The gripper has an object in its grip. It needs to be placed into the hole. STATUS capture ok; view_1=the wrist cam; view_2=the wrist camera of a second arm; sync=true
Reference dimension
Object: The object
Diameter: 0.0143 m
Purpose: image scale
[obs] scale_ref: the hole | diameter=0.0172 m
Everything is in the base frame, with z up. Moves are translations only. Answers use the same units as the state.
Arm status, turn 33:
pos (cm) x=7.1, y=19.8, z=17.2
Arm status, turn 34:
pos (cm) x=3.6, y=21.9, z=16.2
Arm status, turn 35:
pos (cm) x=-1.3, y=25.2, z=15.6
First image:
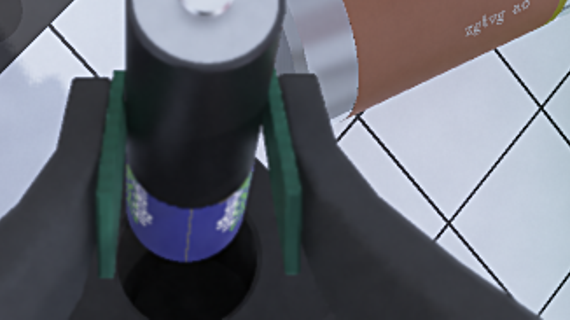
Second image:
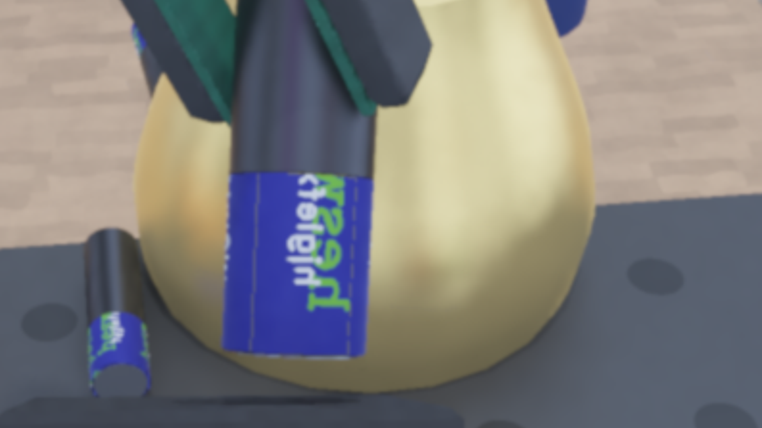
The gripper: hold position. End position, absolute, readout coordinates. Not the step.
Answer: x=-1.3, y=25.2, z=15.6
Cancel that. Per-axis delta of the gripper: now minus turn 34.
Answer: x=-4.9, y=3.3, z=-0.6
